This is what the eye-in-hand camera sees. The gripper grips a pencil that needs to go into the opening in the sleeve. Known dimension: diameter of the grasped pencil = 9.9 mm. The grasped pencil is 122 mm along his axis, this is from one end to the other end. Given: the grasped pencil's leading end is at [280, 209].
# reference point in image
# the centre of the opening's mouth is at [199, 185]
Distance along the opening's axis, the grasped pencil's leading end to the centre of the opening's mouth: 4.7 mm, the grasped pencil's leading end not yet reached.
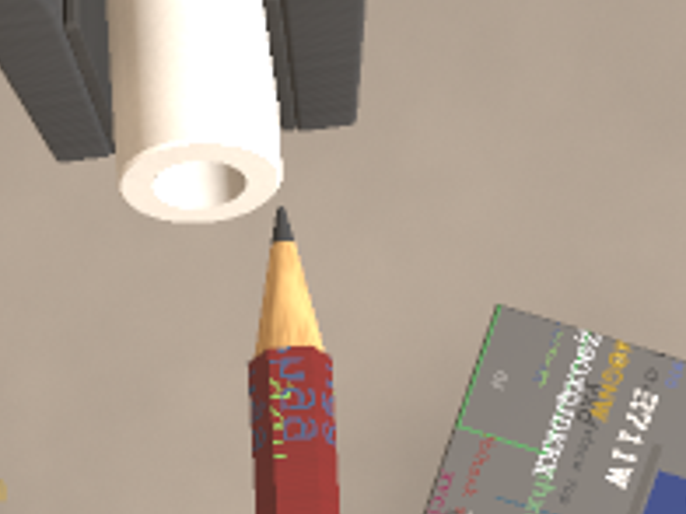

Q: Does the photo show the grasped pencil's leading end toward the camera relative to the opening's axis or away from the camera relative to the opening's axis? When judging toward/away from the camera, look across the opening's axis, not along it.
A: Toward

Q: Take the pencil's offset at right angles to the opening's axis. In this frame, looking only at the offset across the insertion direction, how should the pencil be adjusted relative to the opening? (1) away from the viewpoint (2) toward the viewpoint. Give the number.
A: 1

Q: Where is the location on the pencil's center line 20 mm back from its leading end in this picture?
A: [290, 379]

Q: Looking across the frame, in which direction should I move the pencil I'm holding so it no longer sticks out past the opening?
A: To the left.

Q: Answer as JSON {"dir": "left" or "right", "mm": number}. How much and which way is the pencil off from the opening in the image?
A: {"dir": "right", "mm": 9.5}

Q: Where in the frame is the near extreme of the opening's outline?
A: [196, 161]

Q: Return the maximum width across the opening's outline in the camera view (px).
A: 94

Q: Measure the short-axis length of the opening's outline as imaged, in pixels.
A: 47

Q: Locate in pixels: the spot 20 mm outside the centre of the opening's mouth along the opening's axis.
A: [209, 353]

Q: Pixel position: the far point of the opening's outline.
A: [202, 208]

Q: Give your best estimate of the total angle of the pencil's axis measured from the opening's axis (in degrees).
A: 0
